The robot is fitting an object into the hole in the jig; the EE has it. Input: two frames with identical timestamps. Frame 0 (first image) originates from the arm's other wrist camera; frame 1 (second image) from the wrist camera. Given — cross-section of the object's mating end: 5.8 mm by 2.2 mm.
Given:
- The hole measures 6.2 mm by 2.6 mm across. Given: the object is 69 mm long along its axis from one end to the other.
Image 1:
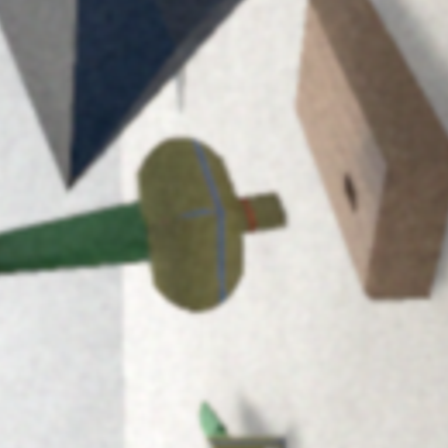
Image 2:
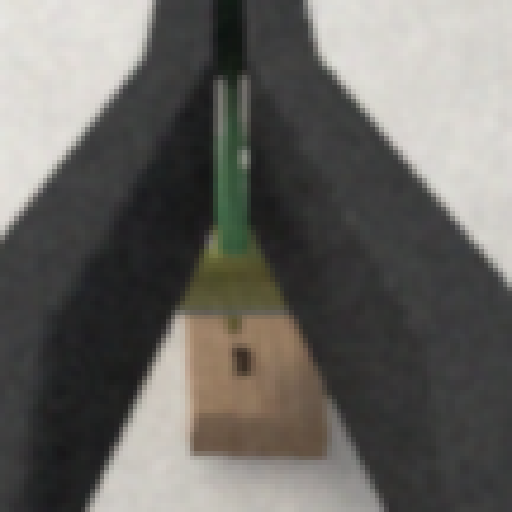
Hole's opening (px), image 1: (350, 192)
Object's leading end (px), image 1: (282, 209)
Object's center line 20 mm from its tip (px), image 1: (104, 237)
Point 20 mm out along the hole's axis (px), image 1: (166, 201)
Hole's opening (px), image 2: (243, 360)
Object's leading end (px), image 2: (233, 319)
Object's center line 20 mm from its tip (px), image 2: (232, 202)
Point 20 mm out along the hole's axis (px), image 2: (255, 241)
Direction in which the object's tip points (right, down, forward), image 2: [0.05, 0.84, 0.55]
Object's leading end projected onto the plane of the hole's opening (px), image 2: (229, 360)
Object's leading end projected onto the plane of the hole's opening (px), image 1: (348, 205)
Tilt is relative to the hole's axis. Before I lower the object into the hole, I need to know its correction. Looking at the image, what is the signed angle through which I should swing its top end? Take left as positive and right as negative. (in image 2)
-4°
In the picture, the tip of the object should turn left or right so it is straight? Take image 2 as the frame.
left
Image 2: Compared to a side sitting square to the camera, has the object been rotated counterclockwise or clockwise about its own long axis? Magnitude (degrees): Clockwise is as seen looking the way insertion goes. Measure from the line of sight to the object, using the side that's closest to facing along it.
Unclear from this view: somewhere between 29° clockwise and 8° counterclockwise. A closer look or another angle would help.
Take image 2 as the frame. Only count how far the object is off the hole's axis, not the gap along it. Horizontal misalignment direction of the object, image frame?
left
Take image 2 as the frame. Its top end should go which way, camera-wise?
Away from the camera.
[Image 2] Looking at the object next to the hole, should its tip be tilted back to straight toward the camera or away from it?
Its tip should be tilted back toward the camera.
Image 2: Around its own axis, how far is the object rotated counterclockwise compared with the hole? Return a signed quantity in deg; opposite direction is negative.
-3
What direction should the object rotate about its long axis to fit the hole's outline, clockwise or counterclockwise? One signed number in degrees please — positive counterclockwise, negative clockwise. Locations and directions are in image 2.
+3
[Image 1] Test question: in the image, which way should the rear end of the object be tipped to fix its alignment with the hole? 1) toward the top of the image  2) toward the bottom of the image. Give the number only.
1
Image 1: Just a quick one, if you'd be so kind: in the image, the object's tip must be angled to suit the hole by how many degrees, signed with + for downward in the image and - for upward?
+6°
